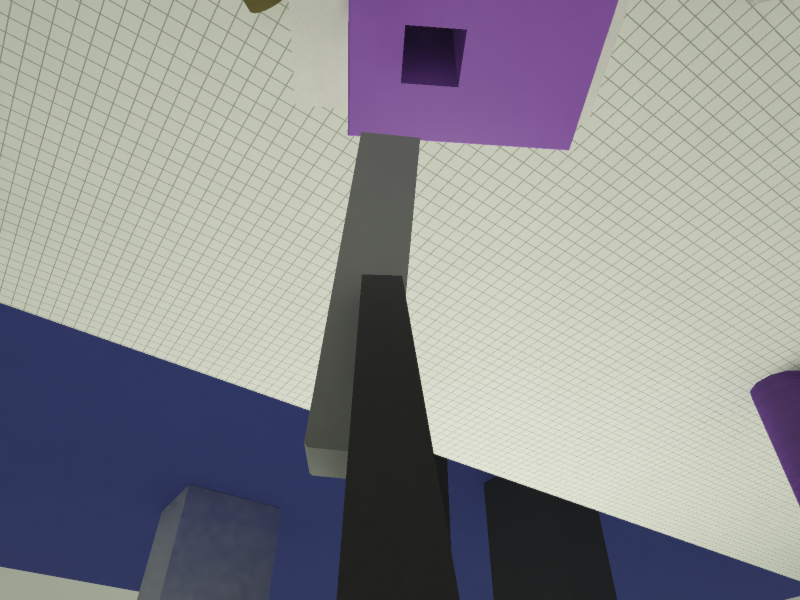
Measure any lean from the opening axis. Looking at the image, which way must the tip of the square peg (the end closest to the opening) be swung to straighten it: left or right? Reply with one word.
left

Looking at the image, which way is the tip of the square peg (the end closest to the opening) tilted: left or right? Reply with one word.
right

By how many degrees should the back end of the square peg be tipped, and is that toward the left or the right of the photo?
4°, toward the right.

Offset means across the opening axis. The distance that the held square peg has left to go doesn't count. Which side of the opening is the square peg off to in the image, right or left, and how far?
Left, 9.2 mm

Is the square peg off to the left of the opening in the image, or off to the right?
It's off to the left.

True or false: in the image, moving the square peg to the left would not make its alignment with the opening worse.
False

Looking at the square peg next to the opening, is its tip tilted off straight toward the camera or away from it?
Its tip is tilted off toward the camera.

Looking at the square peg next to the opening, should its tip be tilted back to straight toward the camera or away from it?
Its tip should be tilted back away from the camera.

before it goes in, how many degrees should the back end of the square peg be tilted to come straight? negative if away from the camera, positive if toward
+5°

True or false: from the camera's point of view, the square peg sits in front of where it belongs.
False

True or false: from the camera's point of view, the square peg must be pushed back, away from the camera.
False

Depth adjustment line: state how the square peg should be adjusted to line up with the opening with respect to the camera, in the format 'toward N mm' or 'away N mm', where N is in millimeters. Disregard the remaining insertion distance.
toward 8.4 mm
